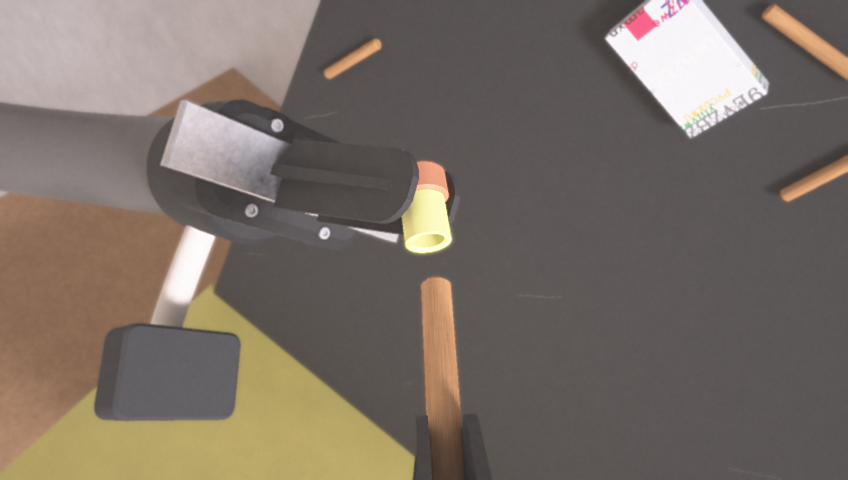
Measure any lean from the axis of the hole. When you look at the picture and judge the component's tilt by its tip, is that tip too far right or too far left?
The tip is too far right.
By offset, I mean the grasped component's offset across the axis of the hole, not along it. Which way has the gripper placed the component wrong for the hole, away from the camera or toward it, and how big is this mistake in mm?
Toward the camera, 7.0 mm.
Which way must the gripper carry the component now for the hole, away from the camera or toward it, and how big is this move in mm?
Away from the camera, 7.0 mm.
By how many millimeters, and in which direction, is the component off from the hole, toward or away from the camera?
7.0 mm toward the camera
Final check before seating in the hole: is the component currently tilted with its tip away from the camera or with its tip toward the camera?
It is tilted with its tip 10.7° away from the camera.
